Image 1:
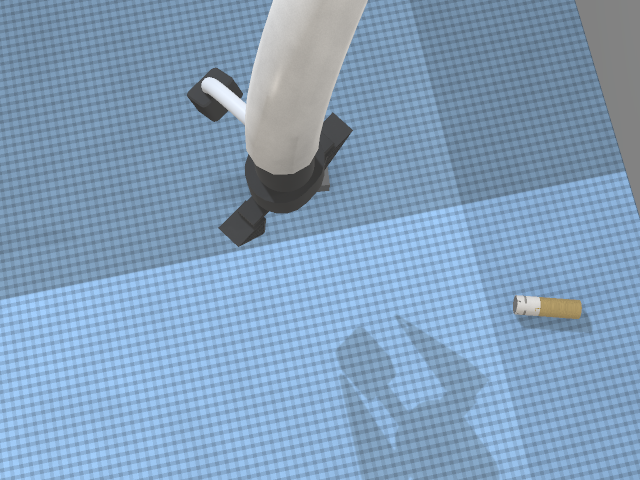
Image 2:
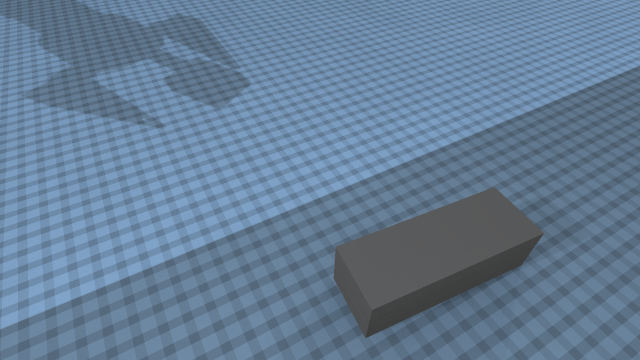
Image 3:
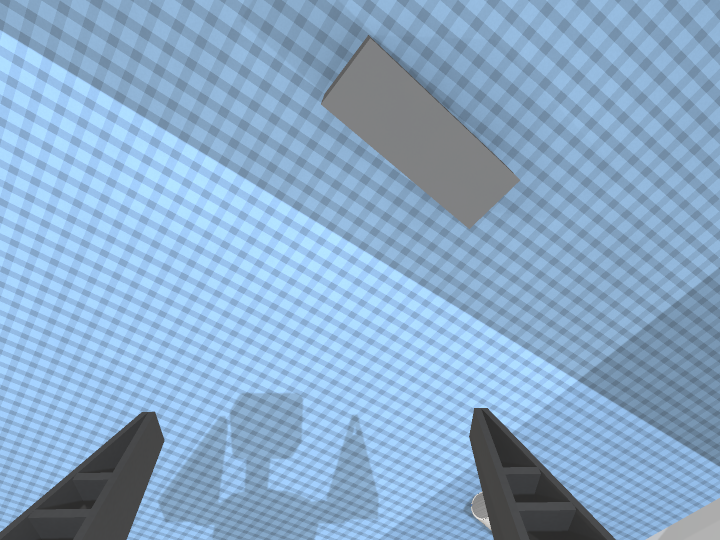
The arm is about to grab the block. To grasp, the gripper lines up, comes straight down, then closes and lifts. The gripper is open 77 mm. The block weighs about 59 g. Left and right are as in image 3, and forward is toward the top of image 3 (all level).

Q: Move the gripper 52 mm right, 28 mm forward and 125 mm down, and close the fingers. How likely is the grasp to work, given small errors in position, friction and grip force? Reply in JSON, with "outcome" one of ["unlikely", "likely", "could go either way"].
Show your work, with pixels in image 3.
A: Open fingertips: (362, 162) and (529, 161)
Their height above the table: 10 mm
Way in: clear.
The fingers overlap it by 16 mm from their tips.
Width at the pads: 58 mm
Once gripped, the pads press on it about 5° from head-on.
Weight: about 59 g
Center of mass: (421, 136), 19 mm horizontally from the middle of where it's gripped
The pads can hold that.
Answer: {"outcome": "likely"}

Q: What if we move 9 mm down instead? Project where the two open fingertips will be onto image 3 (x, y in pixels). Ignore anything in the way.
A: (171, 400) and (463, 397)

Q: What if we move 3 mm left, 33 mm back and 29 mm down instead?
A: (205, 425) and (431, 423)

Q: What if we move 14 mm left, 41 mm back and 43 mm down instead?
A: (190, 409) and (394, 406)

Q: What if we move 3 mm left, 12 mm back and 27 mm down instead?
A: (190, 382) and (436, 380)

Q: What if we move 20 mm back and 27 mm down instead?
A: (205, 401) and (444, 398)

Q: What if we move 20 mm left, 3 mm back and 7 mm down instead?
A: (95, 413) and (386, 410)

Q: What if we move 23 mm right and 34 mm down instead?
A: (274, 337) and (519, 335)
